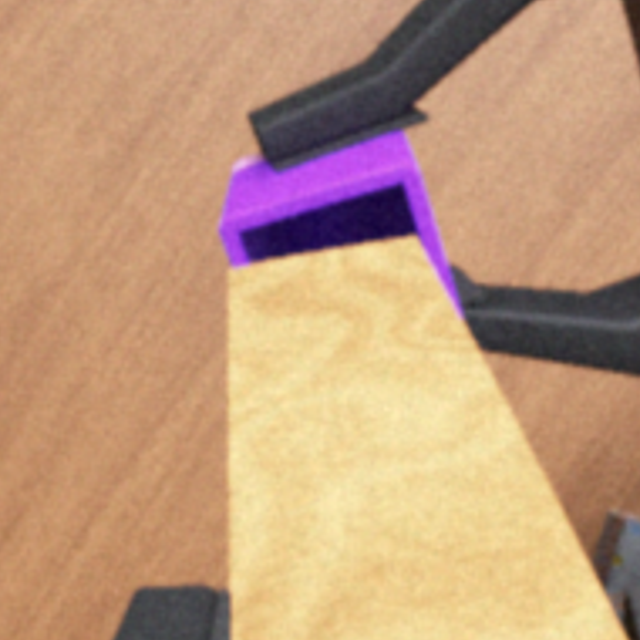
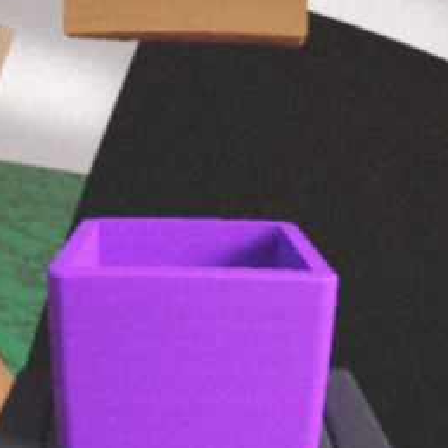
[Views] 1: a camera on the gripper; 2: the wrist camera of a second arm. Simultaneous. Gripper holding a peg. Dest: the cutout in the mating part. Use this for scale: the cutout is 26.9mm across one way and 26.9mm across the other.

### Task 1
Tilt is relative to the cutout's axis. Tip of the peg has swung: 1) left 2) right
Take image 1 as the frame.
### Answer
1
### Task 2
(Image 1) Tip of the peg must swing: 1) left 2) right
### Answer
2
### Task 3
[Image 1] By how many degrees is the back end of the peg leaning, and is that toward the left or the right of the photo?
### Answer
3.1°, toward the right.
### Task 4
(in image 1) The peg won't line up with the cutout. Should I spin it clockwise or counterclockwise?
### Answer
Spin it 8.5° counterclockwise.
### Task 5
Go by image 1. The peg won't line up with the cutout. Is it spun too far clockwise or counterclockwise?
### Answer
It's spun 8.5° too far clockwise.
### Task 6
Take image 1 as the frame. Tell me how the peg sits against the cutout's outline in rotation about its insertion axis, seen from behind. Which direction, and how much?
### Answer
Clockwise, 8.5 degrees
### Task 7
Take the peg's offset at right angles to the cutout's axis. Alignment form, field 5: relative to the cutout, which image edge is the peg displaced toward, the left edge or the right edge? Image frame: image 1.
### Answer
Left edge
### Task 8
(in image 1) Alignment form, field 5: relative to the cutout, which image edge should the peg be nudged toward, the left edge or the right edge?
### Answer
Right edge
